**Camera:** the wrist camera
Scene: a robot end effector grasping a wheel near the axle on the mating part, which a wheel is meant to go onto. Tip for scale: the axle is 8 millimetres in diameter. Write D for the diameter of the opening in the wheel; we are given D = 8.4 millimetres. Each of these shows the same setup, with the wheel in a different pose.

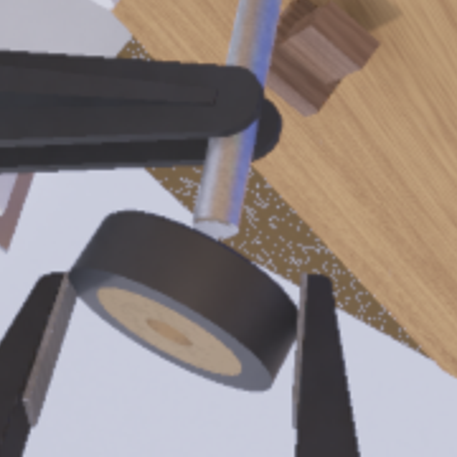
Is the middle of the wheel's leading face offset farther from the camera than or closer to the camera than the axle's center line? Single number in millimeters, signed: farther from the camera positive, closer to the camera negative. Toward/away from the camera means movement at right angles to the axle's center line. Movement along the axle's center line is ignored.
-1.3
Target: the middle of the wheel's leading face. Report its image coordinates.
(204, 273)

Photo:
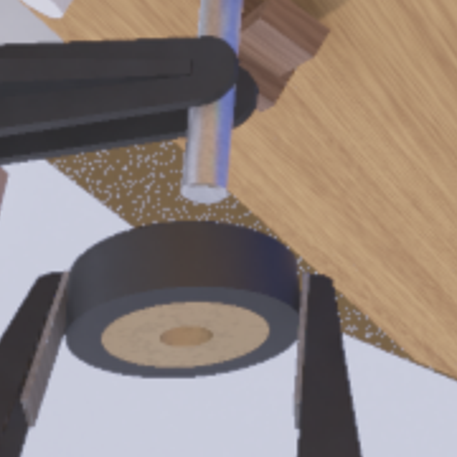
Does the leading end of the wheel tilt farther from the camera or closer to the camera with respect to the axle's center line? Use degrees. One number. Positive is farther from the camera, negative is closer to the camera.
6
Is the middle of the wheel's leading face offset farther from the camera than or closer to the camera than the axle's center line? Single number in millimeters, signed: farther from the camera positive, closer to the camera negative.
-2.1
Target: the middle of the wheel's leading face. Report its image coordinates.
(185, 272)
